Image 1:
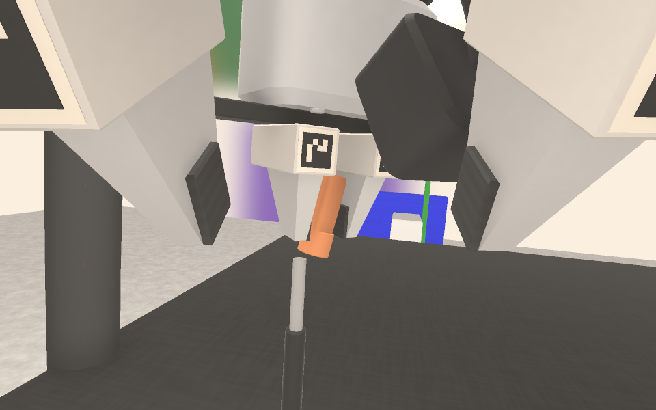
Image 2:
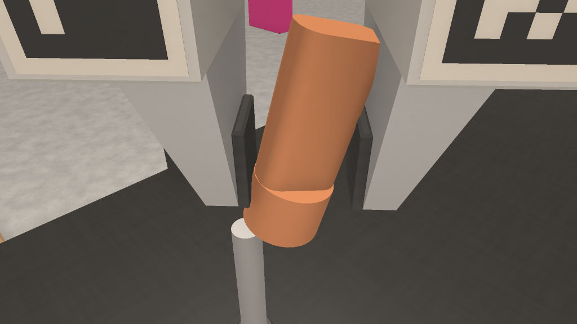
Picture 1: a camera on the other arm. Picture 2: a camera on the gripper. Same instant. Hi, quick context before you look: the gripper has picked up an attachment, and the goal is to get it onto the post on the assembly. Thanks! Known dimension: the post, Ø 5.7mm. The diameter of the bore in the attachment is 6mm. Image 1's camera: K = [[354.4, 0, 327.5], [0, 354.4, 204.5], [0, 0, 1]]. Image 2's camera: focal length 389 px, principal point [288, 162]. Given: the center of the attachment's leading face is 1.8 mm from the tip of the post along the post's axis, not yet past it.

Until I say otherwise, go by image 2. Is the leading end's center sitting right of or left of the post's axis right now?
Right
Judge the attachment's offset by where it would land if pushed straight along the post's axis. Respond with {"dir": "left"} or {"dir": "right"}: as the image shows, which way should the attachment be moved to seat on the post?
{"dir": "left"}
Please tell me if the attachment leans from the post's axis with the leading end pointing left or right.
Left
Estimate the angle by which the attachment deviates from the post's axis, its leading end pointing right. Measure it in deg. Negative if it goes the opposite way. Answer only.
-14
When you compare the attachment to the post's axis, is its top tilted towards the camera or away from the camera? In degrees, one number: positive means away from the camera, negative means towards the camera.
-2
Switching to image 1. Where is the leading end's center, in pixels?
[312, 253]
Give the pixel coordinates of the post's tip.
[299, 258]
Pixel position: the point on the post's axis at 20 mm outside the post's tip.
[302, 212]
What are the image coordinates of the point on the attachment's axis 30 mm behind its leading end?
[331, 187]
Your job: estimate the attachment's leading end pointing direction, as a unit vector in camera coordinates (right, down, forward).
[-0.27, 0.96, -0.01]
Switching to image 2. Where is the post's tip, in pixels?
[246, 227]
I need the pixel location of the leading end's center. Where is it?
[280, 219]
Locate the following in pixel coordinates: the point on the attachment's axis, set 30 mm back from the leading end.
[329, 67]
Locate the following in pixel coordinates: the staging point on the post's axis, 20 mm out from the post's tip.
[239, 133]
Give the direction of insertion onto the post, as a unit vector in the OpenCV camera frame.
[0.00, 0.84, 0.55]
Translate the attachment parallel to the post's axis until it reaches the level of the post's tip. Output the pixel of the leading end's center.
[280, 227]
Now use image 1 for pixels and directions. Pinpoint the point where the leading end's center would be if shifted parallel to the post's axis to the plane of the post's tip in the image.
[312, 257]
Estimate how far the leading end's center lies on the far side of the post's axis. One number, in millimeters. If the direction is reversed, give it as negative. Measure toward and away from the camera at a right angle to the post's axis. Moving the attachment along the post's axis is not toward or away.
+3.4
